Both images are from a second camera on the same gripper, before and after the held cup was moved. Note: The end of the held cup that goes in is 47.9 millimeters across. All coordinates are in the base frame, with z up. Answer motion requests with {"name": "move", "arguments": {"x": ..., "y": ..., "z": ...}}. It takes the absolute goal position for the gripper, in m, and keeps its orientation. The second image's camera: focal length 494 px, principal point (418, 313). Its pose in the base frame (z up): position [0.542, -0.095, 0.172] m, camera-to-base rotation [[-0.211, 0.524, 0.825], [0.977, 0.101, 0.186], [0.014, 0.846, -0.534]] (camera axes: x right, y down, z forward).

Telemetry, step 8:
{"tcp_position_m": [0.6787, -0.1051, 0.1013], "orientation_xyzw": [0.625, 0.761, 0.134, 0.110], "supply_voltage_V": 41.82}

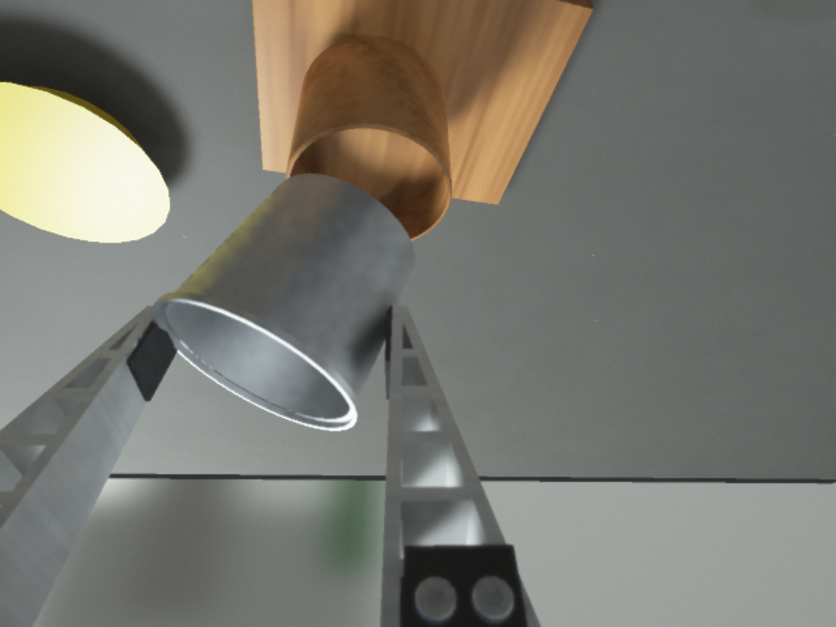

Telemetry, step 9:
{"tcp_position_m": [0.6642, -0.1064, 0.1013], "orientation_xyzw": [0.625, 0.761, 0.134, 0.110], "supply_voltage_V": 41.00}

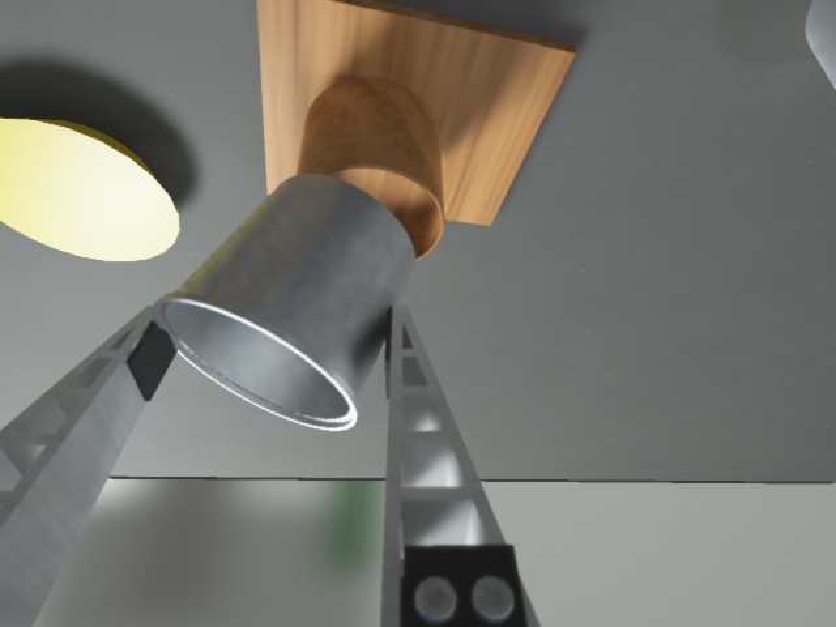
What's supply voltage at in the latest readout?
41.00 V

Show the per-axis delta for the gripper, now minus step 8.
[-0.0145, -0.0013, 0.0000]

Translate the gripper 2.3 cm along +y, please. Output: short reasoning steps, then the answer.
Now at [0.6642, -0.1064, 0.1013]
Move by [0.0000, 0.0230, 0.0000]
x: 0.6642 + 0.0000 = 0.6642
y: -0.1064 + 0.0230 = -0.0834
z: 0.1013 + 0.0000 = 0.1013
Answer: {"name": "move", "arguments": {"x": 0.6642, "y": -0.0834, "z": 0.1013}}
